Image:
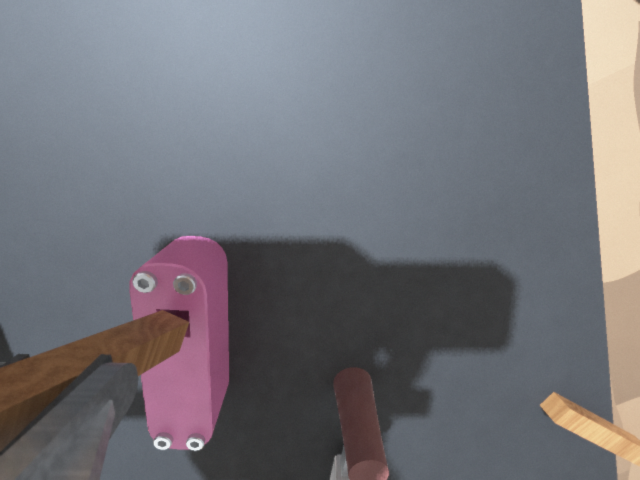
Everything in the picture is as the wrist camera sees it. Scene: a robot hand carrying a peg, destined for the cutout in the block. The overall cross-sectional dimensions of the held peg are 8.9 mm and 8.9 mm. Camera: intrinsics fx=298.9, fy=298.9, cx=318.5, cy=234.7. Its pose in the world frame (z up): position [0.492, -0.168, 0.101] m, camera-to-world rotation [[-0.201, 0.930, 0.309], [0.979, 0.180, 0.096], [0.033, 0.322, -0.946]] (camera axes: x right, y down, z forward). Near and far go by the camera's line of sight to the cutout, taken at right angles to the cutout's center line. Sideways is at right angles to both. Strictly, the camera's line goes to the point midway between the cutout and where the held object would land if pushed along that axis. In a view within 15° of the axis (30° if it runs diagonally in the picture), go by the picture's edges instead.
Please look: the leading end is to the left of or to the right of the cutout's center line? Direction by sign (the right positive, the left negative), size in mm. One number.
0.5
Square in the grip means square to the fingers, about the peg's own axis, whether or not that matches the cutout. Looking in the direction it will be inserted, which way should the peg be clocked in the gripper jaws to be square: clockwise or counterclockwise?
Counterclockwise
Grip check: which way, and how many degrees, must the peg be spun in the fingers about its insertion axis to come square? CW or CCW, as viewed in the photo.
CCW 18.9°
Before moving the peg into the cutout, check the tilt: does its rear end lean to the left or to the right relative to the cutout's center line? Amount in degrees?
20.9° left
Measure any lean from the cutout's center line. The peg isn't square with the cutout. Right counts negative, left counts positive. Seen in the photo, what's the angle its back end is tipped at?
20.9°
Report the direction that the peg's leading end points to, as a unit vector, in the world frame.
[0.27, 0.27, -0.93]
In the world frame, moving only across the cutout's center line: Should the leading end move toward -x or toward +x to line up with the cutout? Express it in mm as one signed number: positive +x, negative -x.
1.1
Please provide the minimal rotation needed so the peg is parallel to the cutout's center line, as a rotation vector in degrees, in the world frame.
[-16, 16, 0]
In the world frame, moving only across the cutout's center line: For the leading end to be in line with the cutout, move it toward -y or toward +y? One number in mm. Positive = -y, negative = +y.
1.1
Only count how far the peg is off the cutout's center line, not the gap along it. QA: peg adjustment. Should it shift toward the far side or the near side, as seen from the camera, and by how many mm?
Far side, 1.5 mm
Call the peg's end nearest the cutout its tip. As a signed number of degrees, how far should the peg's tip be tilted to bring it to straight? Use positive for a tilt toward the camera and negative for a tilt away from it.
+7.8°
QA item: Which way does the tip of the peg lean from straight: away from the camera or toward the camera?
The tip leans 7.8° away from the camera.
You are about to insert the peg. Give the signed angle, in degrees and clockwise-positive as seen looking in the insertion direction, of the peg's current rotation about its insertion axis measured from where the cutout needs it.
+13.6°
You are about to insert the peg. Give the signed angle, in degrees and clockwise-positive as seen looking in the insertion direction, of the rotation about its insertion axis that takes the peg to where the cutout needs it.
-13.6°
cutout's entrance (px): (173, 323)
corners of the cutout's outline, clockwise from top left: (156, 309), (188, 310), (190, 337), (158, 335)
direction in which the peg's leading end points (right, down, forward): [0.18, 0.00, 0.98]
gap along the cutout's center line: 4.6 mm
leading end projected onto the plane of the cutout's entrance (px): (177, 320)
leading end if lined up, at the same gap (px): (166, 333)
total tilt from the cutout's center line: 22.2°
